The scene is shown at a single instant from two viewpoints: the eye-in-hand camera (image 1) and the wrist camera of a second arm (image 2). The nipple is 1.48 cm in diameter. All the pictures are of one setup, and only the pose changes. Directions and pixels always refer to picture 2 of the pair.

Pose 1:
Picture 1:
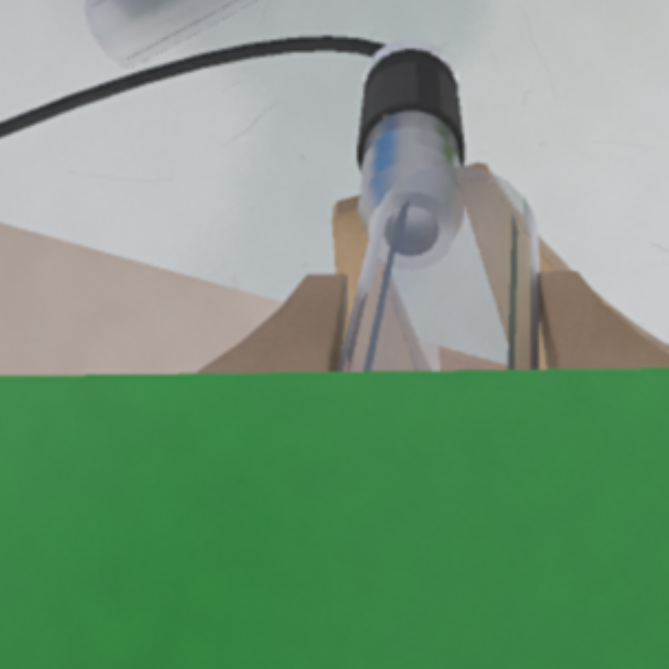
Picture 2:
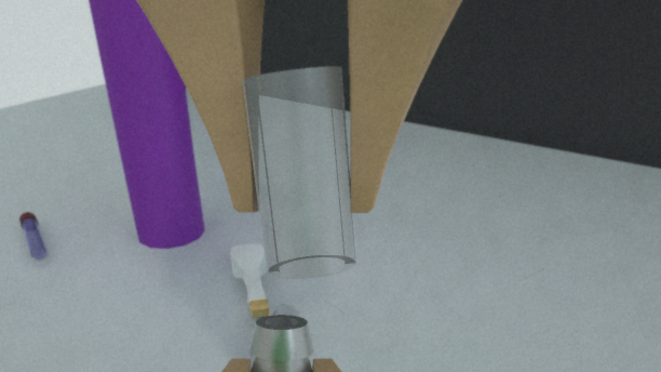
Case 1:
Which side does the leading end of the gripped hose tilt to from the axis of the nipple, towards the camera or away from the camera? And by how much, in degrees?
Away, 3°
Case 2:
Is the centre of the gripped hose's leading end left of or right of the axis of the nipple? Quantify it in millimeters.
Right, 6.6 mm
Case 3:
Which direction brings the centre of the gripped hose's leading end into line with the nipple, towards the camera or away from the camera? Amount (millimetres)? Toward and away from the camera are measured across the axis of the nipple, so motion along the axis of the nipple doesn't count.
Towards, 3.6 mm

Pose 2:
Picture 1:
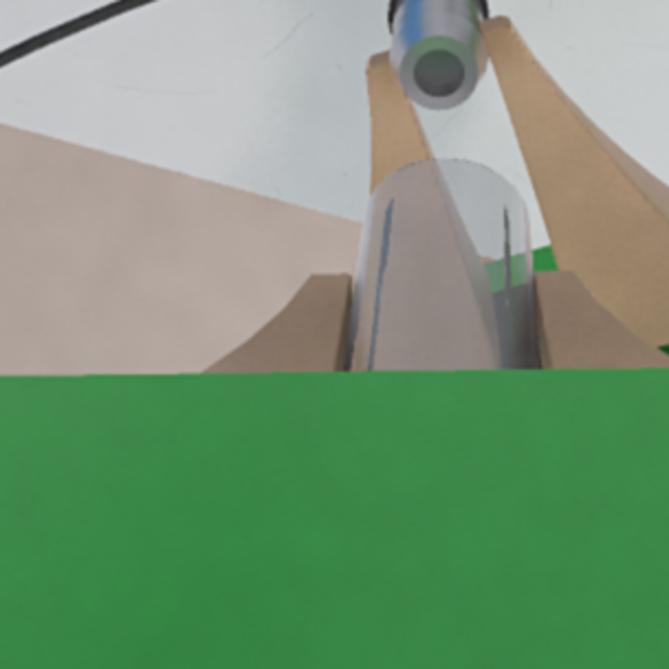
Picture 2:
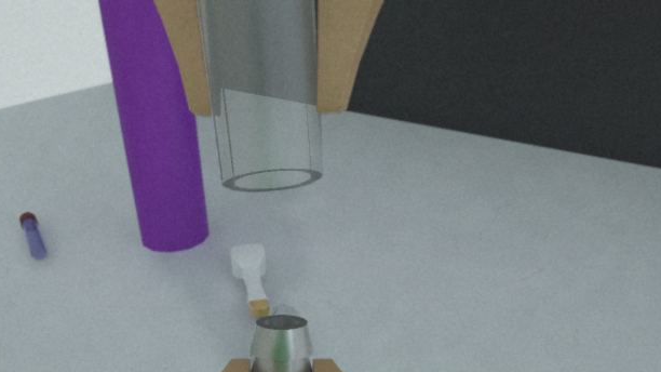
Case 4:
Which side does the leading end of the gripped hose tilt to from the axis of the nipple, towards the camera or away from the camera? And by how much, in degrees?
Away, 10°
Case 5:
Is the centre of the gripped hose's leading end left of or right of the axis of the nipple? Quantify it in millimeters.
Left, 1.8 mm
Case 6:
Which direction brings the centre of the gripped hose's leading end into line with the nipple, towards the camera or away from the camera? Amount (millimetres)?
Away, 8.1 mm
